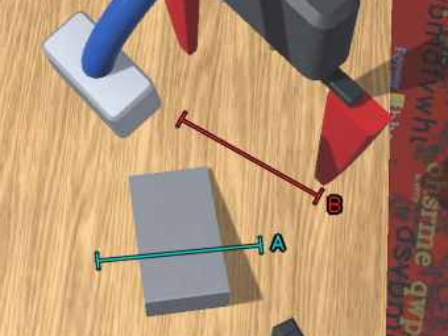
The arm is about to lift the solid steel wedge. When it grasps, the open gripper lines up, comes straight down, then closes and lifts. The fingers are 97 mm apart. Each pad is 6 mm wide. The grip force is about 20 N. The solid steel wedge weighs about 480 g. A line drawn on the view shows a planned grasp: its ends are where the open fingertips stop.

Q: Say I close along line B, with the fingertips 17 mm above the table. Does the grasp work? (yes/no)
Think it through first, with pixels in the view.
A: Open fingertips: [181, 119] and [318, 196]
Way in: clear.
Between the pads: nothing. They close 54 mm to the side of it.
Answer: no
